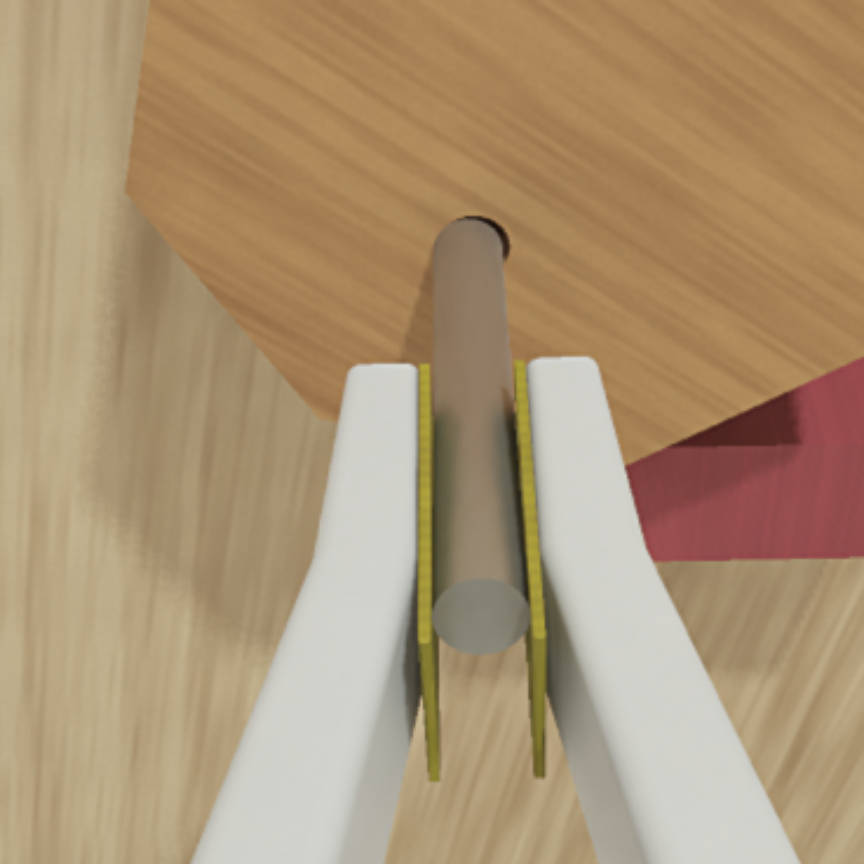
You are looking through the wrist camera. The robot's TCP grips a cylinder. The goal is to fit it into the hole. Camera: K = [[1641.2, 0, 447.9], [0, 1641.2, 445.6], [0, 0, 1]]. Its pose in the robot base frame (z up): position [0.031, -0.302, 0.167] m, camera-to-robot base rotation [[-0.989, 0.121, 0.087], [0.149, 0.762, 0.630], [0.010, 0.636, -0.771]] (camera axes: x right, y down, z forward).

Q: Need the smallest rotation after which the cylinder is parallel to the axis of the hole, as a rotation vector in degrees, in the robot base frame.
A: [-6, 1, 0]
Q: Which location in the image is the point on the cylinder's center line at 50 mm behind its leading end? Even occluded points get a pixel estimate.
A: (477, 514)
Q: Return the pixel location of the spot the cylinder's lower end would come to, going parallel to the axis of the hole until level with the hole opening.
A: (467, 247)
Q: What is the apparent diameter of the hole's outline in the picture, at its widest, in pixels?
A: 74 px
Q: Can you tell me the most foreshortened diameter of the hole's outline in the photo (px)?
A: 62 px
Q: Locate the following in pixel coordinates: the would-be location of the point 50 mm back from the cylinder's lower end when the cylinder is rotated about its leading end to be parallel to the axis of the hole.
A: (478, 563)
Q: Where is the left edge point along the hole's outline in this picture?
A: (436, 248)
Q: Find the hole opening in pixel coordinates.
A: (473, 247)
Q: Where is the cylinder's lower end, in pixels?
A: (467, 250)
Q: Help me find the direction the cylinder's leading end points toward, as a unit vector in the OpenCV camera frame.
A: [-0.01, -0.55, 0.84]
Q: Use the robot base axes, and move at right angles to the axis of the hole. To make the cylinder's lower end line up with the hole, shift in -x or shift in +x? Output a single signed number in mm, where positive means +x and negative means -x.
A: -0.6
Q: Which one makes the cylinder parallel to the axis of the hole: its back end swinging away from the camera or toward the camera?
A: away
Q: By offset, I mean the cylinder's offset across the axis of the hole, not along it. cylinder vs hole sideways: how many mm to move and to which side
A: 0.6 mm, right
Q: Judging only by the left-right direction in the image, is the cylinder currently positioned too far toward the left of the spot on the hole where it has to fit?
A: Yes
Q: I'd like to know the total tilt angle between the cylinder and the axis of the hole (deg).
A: 6°
